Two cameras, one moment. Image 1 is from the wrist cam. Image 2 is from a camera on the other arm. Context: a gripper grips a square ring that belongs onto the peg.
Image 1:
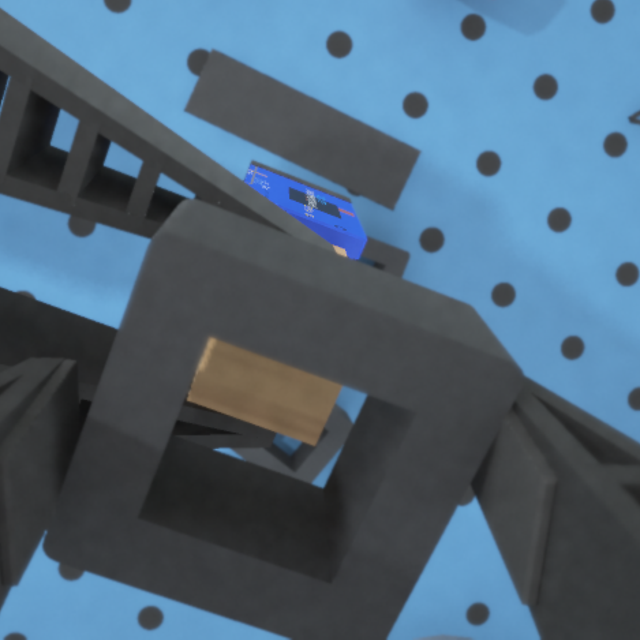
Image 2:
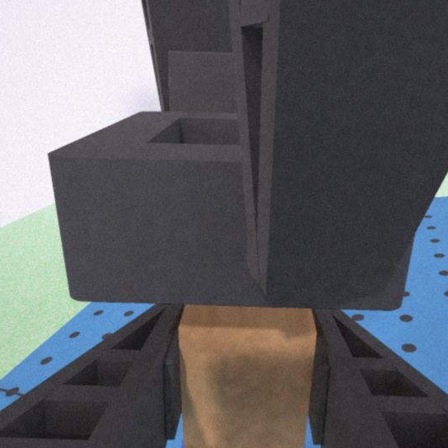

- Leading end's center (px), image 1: (276, 389)
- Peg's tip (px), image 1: (276, 364)
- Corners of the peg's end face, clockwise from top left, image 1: (235, 277), (369, 328), (315, 446), (187, 400)
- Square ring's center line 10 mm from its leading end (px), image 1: (274, 426)
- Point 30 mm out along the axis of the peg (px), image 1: (272, 478)
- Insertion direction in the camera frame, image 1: [0.01, -0.25, 0.97]
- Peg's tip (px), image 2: (248, 294)
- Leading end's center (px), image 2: (240, 238)
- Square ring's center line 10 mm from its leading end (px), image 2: (241, 183)
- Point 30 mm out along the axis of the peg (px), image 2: (253, 133)
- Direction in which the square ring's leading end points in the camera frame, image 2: [-0.02, 0.93, 0.37]
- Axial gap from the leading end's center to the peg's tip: 12 mm
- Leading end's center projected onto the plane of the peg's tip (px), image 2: (239, 295)
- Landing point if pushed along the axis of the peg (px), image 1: (277, 354)
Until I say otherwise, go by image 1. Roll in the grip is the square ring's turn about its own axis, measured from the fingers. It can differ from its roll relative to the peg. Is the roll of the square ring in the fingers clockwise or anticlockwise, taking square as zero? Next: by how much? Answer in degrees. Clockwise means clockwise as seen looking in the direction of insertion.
Clockwise, 20°
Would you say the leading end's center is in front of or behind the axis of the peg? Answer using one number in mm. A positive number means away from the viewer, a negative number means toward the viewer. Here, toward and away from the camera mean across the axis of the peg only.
-2
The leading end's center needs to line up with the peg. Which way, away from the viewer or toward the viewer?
Away
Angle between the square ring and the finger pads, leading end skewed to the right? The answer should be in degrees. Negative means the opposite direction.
0
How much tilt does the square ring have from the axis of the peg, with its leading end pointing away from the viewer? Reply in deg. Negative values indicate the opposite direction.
0
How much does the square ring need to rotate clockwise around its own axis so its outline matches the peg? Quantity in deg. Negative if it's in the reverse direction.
0
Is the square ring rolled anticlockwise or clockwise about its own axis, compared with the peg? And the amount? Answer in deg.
0°
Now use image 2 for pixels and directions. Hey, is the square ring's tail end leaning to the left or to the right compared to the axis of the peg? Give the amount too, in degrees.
0°
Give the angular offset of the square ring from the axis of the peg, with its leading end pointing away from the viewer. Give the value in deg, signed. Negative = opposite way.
0
